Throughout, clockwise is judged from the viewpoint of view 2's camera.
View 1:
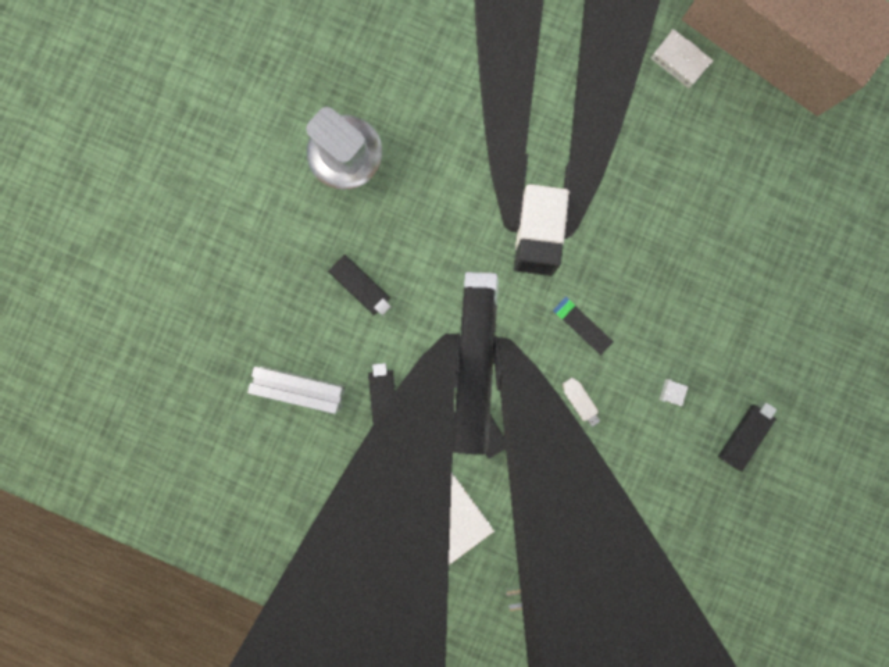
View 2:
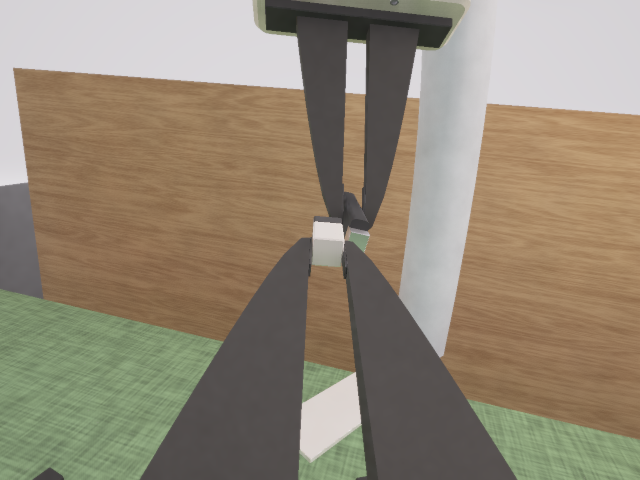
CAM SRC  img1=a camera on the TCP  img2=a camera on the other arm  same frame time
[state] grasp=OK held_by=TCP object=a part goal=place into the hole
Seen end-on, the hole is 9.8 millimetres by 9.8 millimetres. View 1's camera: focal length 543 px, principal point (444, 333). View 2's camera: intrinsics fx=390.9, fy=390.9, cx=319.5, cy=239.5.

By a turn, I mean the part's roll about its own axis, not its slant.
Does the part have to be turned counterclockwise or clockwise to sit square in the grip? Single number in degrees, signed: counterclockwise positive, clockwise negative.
9.5
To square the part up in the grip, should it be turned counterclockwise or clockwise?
counterclockwise
